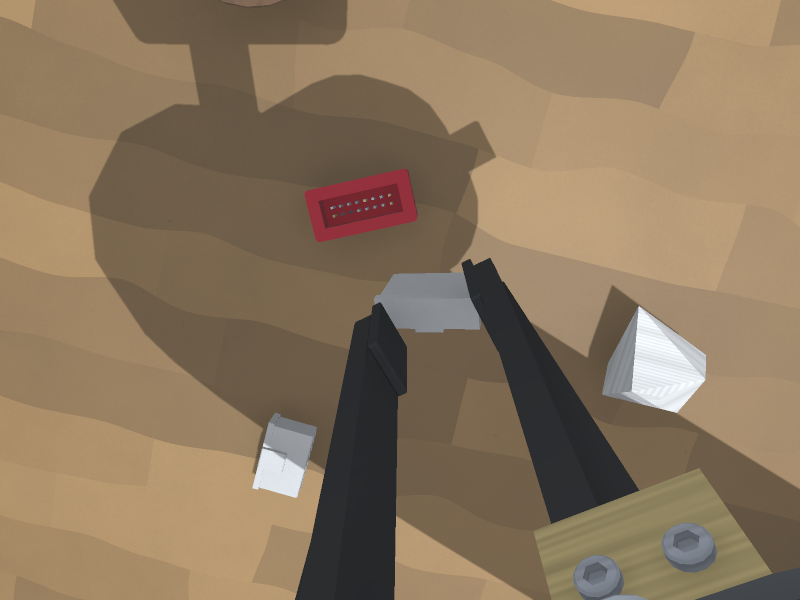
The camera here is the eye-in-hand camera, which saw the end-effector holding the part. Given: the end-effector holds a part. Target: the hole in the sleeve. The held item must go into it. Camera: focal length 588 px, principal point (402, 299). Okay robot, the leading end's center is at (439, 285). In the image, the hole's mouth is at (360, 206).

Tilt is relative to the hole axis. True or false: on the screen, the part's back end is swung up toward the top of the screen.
False
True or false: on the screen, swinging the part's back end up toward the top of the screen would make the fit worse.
False
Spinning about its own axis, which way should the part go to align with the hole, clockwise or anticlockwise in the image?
It should go anticlockwise.
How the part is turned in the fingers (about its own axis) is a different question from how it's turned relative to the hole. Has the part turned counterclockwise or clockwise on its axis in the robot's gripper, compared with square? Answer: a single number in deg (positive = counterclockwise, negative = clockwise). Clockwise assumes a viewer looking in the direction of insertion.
-20.6
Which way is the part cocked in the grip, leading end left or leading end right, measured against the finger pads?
Right
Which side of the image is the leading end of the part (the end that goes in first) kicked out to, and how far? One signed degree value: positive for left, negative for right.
-12.4°
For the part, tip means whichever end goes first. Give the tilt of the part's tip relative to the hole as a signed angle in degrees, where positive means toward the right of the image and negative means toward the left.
+12.4°
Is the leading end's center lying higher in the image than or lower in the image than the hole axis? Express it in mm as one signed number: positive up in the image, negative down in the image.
-18.5
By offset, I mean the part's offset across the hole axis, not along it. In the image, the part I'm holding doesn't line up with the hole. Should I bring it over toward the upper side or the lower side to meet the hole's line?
upper
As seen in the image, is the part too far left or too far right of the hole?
Too far right
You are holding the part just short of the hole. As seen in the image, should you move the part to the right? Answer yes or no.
No
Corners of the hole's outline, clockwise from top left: (318, 200), (397, 183), (403, 211), (325, 228)
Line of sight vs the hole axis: 7.5 deg
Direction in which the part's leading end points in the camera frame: [0.26, -0.45, 0.86]
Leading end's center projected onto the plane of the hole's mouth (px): (438, 268)
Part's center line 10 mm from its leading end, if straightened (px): (440, 294)
